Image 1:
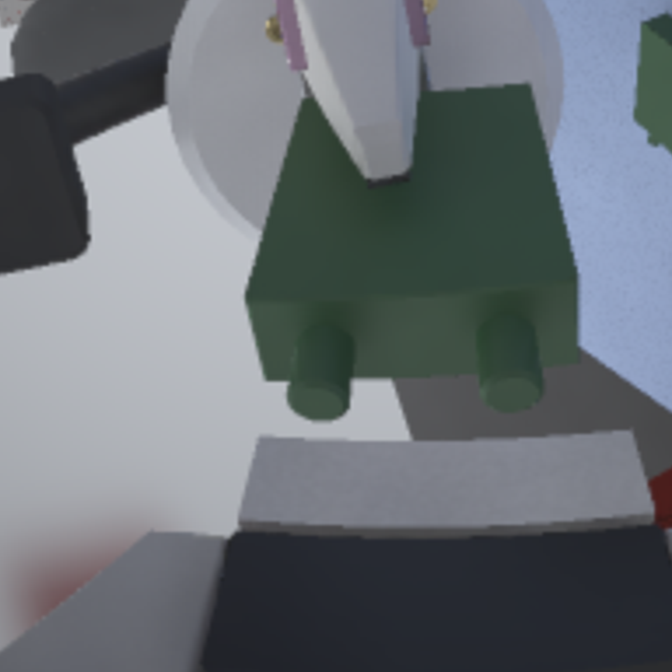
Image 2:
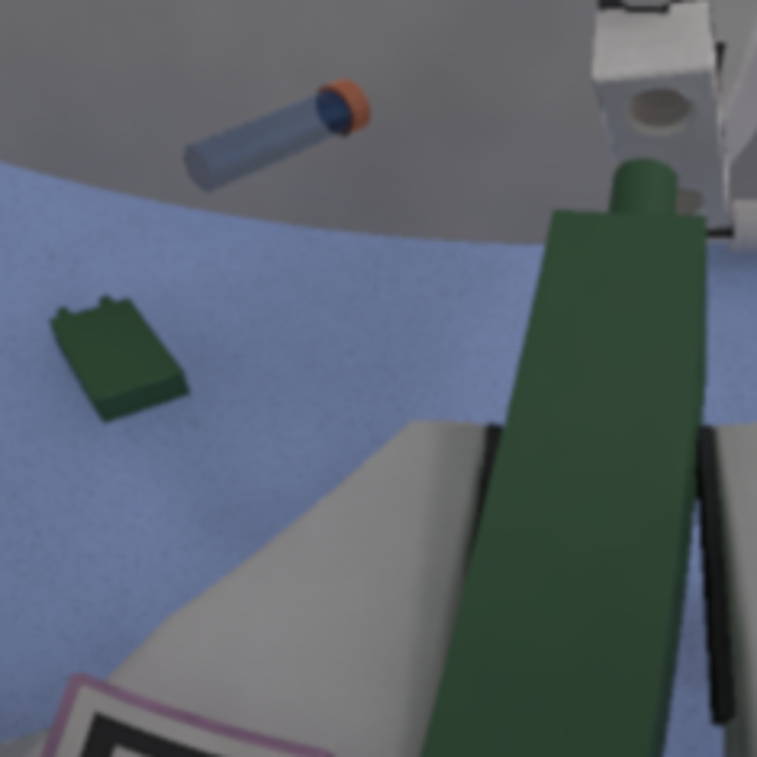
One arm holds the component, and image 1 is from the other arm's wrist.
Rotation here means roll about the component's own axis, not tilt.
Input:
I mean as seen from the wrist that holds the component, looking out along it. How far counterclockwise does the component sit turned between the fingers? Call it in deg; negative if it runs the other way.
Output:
6
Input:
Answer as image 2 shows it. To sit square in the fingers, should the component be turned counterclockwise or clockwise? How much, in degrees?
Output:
Clockwise, 6 degrees
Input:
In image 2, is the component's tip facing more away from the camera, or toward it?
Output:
Away
